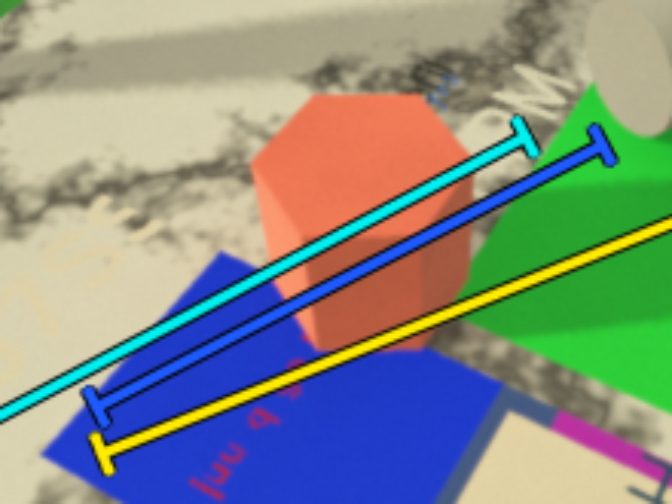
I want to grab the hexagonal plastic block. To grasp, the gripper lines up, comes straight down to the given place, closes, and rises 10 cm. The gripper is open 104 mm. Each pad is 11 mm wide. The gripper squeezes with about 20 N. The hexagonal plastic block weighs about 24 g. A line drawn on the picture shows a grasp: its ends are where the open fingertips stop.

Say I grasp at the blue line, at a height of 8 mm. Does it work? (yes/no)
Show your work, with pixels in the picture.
Open fingertips: (96, 407) and (602, 145)
Way in: clear.
The fingers overlap it by 24 mm from their tips.
Width at the pads: 31 mm
Once gripped, the pads press on it head-on.
Weight: about 24 g
Center of mass: (367, 224), 2 mm horizontally from the middle of where it's gripped
The pads can hold that.
Answer: yes
